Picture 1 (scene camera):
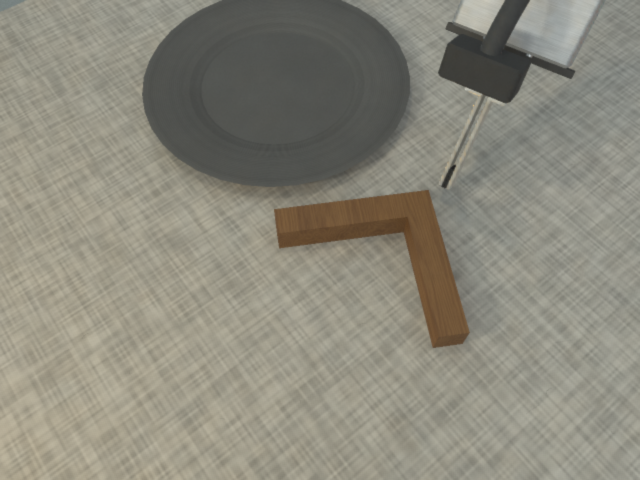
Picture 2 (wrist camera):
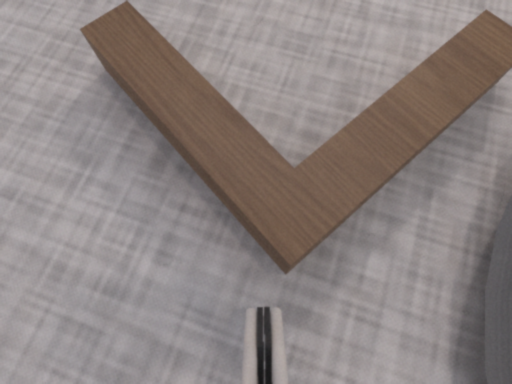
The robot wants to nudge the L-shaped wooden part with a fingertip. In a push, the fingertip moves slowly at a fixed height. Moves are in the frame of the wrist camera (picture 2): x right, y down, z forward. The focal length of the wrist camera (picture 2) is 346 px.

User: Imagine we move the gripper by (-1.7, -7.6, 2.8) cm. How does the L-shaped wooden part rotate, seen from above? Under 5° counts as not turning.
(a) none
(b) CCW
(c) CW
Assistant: c

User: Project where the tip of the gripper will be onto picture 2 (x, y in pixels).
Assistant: (219, 111)

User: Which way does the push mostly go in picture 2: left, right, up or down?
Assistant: up

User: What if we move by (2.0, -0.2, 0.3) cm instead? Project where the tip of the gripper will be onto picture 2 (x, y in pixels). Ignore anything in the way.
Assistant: (323, 320)

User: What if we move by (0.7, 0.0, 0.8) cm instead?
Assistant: (283, 321)

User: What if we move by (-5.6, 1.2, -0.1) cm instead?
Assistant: (84, 369)
